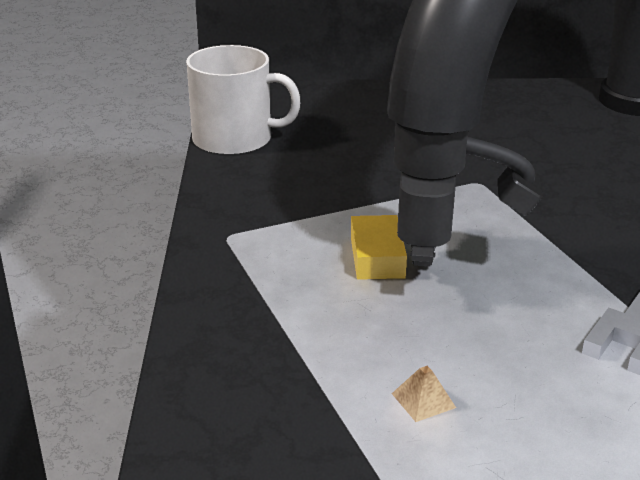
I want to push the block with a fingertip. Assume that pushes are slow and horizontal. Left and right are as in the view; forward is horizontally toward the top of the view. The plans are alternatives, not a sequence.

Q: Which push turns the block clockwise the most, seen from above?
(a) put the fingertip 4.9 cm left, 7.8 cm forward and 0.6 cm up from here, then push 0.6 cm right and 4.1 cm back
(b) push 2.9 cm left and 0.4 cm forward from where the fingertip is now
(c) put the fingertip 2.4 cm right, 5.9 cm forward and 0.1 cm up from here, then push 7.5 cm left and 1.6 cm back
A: (b)

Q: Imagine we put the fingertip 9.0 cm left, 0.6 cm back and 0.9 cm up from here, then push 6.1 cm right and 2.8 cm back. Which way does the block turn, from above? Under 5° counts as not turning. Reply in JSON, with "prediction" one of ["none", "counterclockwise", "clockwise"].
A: {"prediction": "counterclockwise"}

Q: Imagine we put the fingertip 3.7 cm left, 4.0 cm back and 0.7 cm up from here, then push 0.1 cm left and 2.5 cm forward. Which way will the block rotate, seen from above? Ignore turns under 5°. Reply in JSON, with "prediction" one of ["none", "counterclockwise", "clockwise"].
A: {"prediction": "none"}
